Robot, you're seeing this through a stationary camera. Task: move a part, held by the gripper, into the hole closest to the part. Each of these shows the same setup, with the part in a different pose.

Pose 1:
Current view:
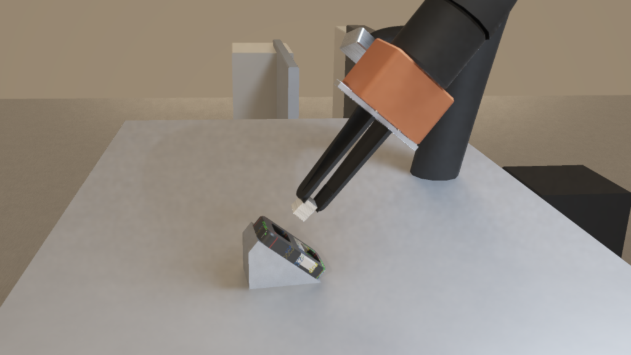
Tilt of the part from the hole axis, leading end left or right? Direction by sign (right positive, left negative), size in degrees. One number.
-4

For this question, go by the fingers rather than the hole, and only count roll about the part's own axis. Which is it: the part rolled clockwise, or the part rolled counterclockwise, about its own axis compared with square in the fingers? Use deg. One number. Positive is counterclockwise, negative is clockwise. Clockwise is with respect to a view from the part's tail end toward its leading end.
-9

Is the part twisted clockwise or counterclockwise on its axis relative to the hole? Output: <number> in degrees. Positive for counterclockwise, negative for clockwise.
-1
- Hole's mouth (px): (281, 232)

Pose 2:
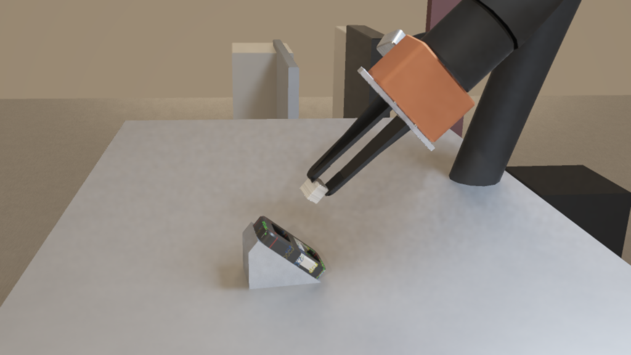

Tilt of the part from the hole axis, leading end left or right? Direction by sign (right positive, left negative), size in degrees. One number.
-2

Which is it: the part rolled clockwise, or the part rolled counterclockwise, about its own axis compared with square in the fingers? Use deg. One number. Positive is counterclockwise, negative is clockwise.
21

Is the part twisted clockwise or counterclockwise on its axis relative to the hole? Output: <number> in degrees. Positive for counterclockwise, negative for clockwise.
20

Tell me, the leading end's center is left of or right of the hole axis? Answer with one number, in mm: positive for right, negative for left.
-2.3
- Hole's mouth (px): (281, 232)

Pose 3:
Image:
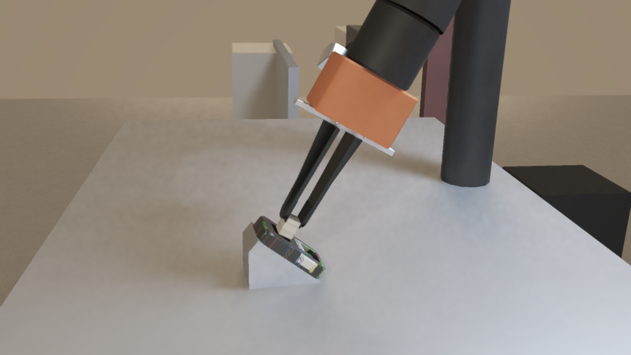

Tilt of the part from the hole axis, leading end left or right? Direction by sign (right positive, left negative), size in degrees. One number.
9

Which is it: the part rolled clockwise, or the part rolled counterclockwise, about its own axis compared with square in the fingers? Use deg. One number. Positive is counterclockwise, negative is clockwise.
0

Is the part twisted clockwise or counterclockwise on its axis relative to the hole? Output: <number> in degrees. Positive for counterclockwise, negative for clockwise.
-1

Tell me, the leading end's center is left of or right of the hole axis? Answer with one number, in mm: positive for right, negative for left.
2.4
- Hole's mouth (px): (281, 232)

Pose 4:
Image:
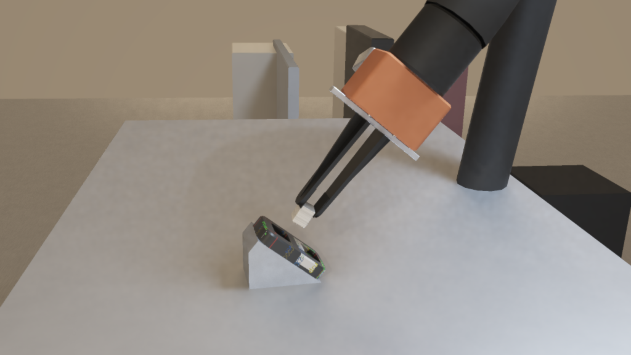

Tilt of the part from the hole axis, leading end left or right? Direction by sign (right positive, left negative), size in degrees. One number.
5

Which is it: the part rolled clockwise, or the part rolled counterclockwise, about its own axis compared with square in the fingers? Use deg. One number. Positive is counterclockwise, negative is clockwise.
-2

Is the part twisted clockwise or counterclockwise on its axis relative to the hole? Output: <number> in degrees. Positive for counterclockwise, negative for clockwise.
-6

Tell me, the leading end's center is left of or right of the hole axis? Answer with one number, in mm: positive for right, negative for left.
6.0
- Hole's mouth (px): (281, 232)

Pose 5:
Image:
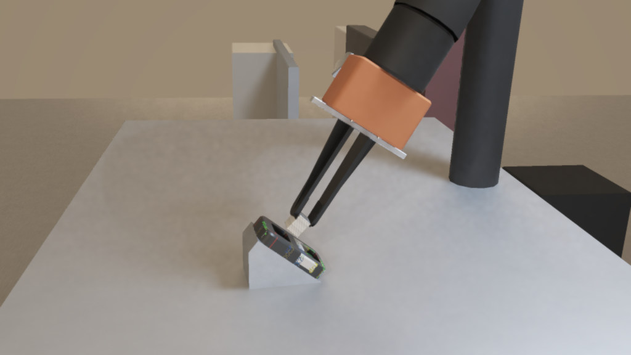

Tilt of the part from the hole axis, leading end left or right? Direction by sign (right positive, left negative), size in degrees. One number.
-5

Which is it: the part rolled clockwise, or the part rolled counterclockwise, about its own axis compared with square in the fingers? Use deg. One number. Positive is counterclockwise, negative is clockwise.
0

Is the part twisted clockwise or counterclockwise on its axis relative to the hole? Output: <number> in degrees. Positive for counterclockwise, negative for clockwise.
-4

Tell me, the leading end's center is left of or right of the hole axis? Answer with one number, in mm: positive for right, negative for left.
6.3
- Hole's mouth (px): (281, 232)

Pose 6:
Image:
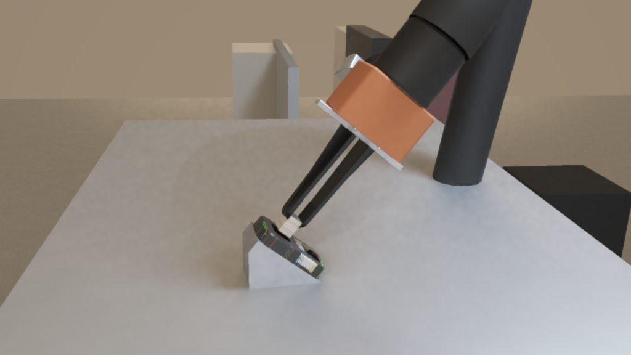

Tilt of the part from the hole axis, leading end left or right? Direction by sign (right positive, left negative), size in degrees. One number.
0

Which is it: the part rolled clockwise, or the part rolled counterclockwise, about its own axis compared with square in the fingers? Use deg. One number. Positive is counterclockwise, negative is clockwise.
0

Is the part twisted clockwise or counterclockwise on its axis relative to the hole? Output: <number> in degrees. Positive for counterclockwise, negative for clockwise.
0

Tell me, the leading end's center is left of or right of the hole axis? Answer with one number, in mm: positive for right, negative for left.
0.0
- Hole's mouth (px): (281, 232)

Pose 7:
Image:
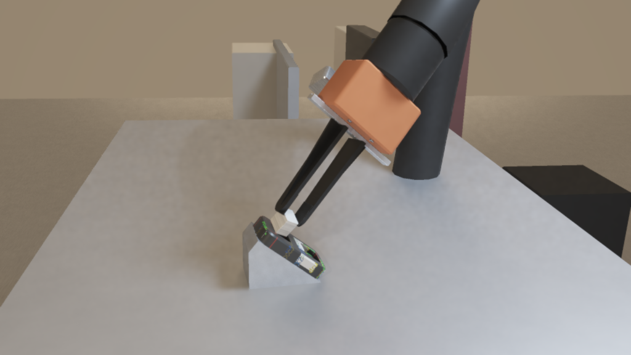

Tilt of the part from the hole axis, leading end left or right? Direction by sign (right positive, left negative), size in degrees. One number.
-4

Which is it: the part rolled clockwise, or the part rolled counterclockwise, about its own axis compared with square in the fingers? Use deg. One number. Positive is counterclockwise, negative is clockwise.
20

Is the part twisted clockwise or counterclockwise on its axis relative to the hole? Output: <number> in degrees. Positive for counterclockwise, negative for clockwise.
21

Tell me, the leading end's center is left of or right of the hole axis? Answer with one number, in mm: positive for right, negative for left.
-5.4
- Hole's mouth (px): (281, 232)

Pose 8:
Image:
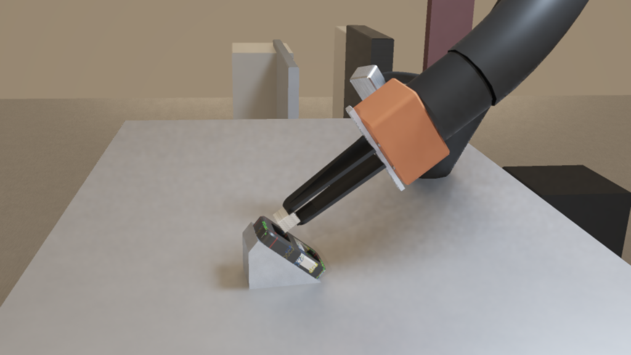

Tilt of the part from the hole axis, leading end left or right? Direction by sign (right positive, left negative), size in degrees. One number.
-14

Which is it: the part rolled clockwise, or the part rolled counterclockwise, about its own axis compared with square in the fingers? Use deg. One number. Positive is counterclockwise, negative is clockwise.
-1

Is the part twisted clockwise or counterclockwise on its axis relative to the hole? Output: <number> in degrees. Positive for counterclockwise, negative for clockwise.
8

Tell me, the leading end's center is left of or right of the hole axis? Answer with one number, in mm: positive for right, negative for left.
-7.8
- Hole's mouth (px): (281, 232)
